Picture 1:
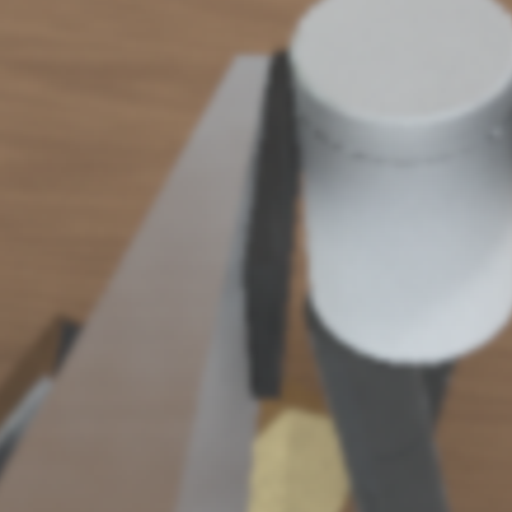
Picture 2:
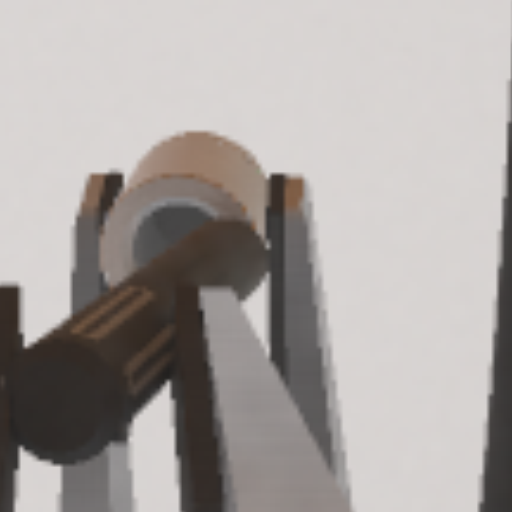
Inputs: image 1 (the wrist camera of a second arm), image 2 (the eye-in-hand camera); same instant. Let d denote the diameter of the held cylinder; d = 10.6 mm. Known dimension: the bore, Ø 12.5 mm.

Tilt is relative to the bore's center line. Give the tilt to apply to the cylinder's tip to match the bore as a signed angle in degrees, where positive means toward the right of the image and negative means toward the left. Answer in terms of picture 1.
+6°
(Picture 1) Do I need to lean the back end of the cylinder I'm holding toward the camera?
Yes.
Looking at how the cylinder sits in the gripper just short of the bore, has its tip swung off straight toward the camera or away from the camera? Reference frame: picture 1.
Its tip has swung 5° toward the camera.
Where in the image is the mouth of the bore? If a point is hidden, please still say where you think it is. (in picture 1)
[414, 282]
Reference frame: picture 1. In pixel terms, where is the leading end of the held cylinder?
[351, 297]
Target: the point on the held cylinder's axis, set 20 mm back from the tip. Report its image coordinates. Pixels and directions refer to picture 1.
[378, 406]
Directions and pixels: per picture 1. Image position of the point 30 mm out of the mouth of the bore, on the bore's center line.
[421, 467]
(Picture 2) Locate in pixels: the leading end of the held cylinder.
[228, 257]
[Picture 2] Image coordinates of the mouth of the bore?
[179, 252]
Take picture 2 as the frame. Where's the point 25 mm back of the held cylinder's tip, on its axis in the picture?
[192, 288]
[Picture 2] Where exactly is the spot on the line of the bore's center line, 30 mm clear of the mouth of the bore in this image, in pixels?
[155, 315]
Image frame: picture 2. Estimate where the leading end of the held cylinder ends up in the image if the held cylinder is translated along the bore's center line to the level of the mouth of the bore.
[229, 253]
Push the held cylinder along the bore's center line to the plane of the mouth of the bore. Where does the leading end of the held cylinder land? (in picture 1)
[350, 283]
